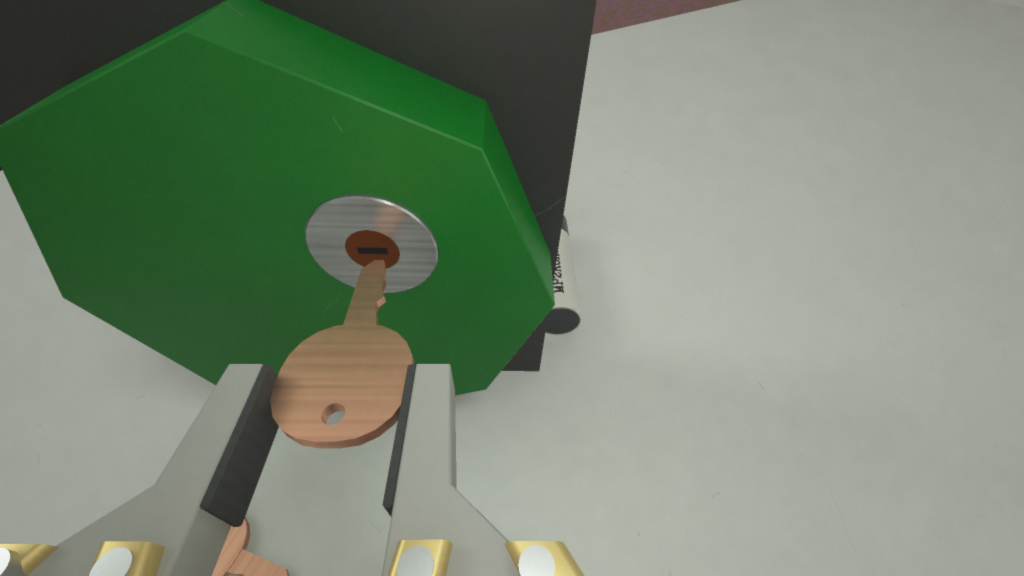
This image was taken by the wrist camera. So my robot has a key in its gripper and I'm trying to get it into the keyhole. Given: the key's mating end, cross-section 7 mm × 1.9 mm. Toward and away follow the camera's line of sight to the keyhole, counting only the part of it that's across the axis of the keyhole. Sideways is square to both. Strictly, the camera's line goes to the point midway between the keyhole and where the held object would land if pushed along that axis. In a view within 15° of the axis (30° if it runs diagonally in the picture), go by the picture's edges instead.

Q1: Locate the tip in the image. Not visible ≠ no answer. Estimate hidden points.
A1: (380, 262)

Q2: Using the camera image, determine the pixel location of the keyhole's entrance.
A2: (372, 250)

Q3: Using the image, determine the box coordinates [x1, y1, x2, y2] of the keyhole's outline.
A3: [356, 247, 388, 254]

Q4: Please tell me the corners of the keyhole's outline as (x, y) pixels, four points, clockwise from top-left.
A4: (356, 247), (387, 247), (388, 254), (358, 253)

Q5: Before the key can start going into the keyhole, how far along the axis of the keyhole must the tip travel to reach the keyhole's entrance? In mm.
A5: 5 mm

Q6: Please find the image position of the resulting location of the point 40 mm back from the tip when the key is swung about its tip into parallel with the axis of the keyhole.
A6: (333, 423)

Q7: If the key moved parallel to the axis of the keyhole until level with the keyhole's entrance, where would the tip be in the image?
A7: (383, 249)

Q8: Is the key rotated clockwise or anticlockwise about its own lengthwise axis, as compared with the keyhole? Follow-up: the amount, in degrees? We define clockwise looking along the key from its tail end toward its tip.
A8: Anticlockwise, 1 degree

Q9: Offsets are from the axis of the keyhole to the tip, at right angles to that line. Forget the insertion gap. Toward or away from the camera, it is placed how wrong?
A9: Too much toward the camera
